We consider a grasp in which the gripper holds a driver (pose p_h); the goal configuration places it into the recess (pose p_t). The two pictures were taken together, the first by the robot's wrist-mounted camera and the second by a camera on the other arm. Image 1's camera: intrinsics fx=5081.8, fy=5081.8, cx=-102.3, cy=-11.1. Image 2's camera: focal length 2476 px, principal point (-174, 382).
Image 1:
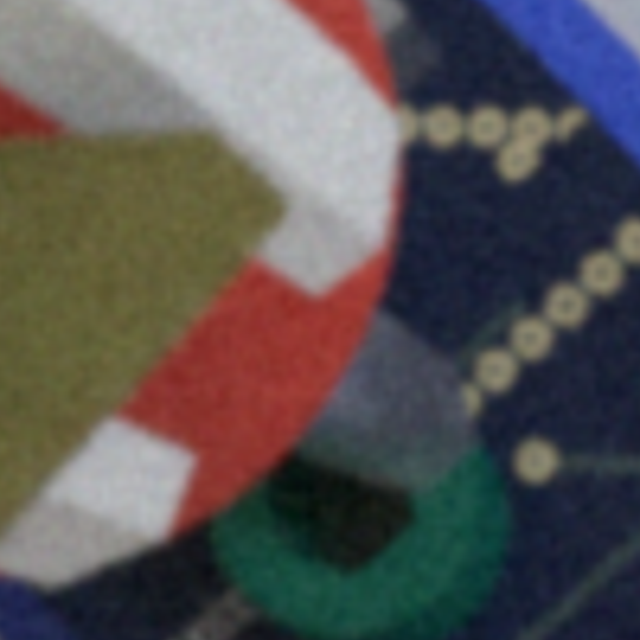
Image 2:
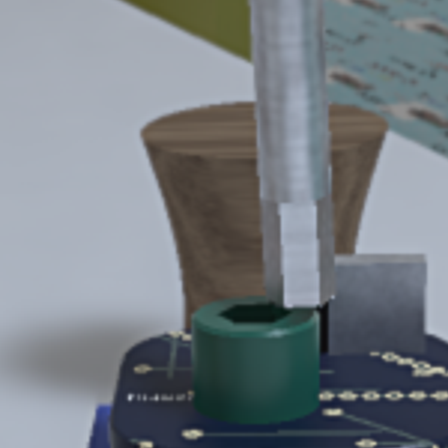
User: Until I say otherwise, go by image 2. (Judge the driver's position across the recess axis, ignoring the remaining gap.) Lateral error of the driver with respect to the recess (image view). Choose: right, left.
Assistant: Right

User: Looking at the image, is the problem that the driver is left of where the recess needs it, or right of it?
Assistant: It's right of it.

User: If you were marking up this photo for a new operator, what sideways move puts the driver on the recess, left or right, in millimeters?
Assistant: Left, 4.1 mm

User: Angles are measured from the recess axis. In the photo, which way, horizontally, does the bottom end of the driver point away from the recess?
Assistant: Right

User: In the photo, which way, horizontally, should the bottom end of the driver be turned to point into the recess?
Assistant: Left

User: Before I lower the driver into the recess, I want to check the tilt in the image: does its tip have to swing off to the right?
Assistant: No
